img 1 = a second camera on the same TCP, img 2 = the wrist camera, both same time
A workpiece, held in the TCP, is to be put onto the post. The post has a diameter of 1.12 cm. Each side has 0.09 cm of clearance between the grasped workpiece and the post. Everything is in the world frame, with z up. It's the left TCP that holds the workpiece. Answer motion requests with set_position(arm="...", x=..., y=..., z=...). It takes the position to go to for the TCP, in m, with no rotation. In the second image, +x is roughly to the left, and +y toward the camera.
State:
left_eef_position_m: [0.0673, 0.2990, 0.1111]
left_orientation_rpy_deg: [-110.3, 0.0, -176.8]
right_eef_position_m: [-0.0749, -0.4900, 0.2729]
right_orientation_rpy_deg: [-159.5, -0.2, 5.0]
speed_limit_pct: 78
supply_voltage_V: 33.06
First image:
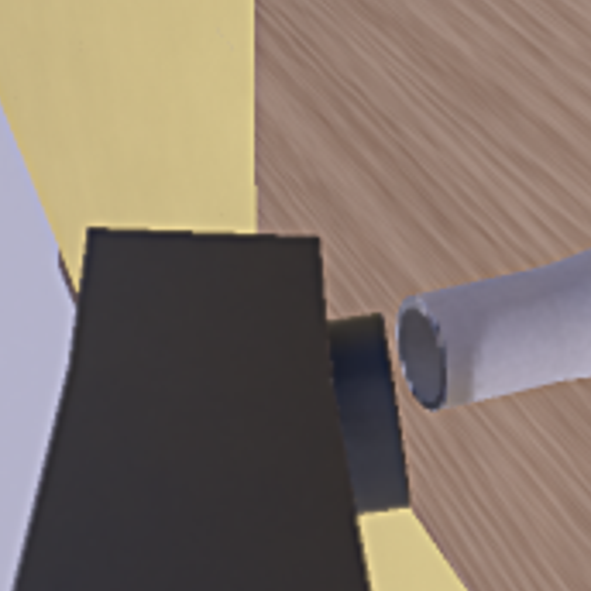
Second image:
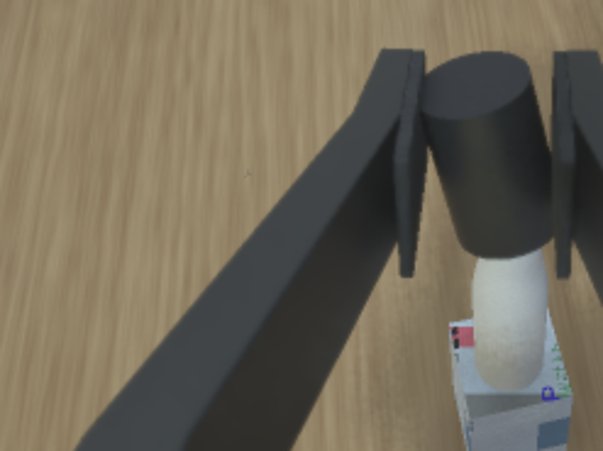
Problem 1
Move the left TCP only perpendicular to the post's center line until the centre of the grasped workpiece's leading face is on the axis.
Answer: set_position(arm="left", x=0.0674, y=0.2932, z=0.1111)
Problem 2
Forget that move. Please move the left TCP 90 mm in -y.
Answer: set_position(arm="left", x=0.0673, y=0.2090, z=0.1111)
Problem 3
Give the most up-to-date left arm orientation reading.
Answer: [-110.3, 0.0, -176.8]
